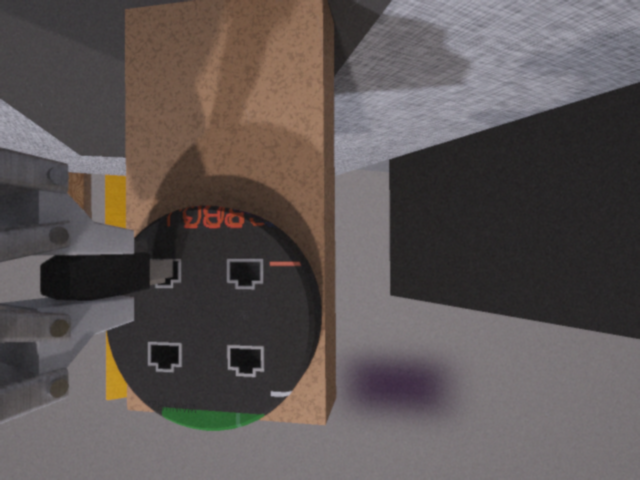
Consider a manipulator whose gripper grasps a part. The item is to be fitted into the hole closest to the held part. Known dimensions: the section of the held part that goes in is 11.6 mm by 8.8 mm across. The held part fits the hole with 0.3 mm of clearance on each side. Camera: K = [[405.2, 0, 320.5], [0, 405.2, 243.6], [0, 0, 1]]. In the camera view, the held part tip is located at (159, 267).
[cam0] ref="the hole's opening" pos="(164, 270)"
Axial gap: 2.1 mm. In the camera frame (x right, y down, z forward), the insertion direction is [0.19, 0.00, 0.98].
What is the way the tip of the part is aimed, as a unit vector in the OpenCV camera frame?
[0.22, -0.01, 0.97]
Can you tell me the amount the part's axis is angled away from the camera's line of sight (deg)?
35
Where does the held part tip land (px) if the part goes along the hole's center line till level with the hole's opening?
(162, 267)
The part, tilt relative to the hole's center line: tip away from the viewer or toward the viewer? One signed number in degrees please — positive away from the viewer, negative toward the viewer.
-2
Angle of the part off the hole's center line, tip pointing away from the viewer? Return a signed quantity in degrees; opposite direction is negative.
-2
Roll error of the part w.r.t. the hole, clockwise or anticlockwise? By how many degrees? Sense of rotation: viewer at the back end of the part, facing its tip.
0°
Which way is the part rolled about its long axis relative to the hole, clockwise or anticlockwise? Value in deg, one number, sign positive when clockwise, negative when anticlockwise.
0
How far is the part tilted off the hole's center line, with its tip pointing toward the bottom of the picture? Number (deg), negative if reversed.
0
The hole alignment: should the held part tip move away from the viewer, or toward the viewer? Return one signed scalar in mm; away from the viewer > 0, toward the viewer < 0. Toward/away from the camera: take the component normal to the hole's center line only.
-0.5
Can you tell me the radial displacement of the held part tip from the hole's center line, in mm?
1.3
